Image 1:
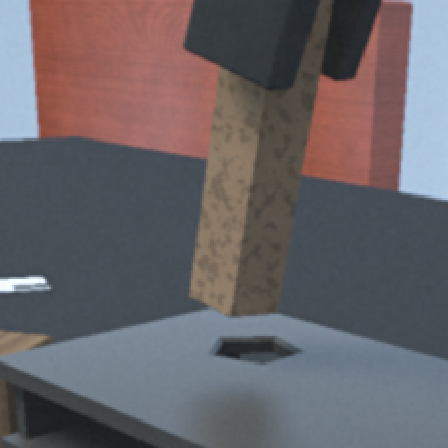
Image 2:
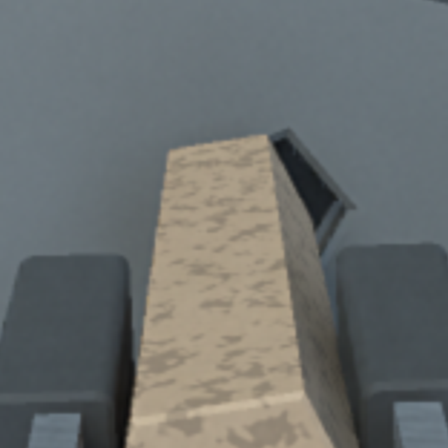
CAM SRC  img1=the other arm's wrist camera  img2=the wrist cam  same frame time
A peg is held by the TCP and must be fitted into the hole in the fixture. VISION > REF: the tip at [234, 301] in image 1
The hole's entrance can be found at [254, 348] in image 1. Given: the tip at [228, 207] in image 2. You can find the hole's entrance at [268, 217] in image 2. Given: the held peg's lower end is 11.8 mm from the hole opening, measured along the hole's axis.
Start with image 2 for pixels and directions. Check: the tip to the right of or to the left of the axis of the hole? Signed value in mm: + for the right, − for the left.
-5

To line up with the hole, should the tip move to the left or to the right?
Right

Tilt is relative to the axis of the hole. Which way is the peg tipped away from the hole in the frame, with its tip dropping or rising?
rising

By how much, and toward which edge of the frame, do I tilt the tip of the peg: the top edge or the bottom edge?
10° toward the bottom edge

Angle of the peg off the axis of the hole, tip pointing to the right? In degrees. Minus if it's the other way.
1

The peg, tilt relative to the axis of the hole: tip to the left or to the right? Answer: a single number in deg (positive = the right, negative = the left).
1

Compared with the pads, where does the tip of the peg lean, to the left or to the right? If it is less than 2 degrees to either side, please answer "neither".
neither

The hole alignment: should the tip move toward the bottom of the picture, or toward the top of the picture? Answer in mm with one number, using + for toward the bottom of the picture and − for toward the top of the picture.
2

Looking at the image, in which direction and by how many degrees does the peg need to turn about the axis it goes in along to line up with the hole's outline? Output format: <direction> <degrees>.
counterclockwise 13

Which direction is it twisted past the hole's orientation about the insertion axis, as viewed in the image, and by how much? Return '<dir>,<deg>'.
clockwise,13
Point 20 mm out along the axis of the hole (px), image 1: [255, 261]
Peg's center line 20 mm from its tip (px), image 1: [248, 212]
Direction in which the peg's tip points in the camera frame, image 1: [-0.18, 0.85, 0.49]
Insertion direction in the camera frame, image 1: [-0.04, 0.91, 0.41]
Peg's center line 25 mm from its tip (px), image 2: [230, 266]
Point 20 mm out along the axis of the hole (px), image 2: [277, 230]
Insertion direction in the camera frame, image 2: [-0.03, 0.13, 0.99]
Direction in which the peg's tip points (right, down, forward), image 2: [-0.01, -0.05, 1.00]
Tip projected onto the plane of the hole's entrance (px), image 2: [226, 200]
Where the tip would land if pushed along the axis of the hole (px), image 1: [234, 352]

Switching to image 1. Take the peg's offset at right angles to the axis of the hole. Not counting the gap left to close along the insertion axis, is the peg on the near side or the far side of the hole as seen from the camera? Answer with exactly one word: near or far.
near
